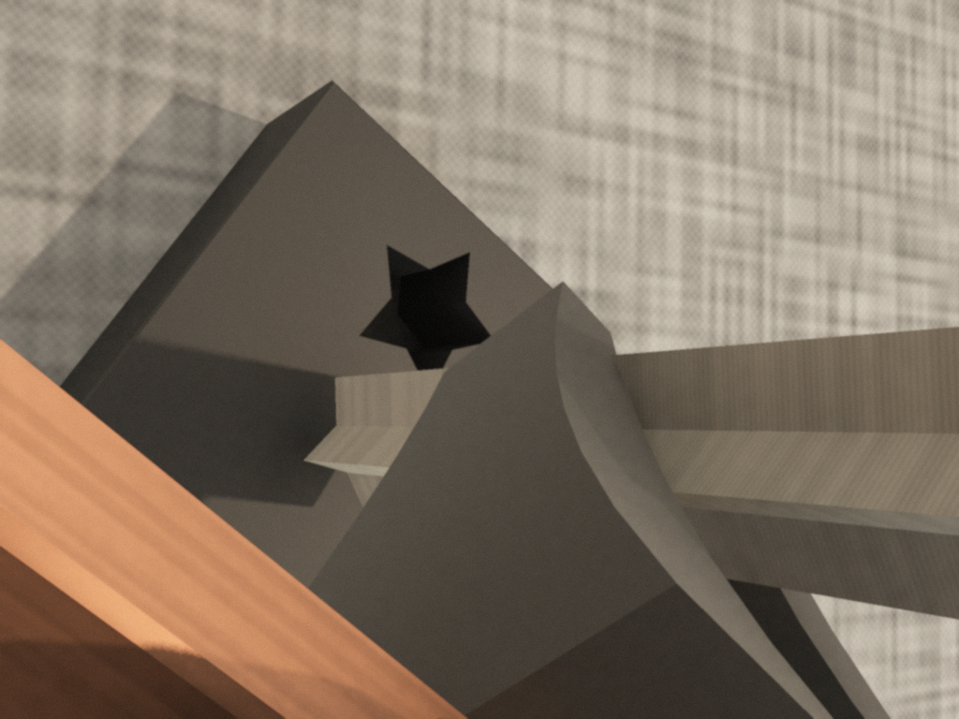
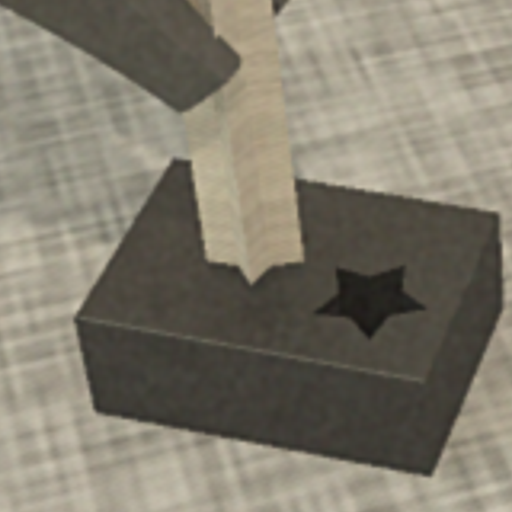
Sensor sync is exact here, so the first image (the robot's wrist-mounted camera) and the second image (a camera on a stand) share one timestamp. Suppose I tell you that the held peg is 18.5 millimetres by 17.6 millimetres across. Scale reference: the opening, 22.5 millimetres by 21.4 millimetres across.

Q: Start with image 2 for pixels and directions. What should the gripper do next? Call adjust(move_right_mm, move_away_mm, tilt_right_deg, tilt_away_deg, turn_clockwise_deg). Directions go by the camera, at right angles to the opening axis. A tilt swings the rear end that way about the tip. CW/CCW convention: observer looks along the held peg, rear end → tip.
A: adjust(20.4, -9.1, 0, 0, -4)
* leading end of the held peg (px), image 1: (371, 440)
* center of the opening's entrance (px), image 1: (429, 313)
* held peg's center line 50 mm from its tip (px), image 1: (604, 449)
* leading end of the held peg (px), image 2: (257, 249)
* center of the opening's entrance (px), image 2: (370, 298)
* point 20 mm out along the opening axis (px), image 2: (362, 220)
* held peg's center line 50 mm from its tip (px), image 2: (227, 39)
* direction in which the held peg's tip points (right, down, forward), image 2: [0.01, 0.73, 0.69]
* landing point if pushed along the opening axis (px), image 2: (261, 279)
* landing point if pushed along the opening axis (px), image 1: (347, 439)
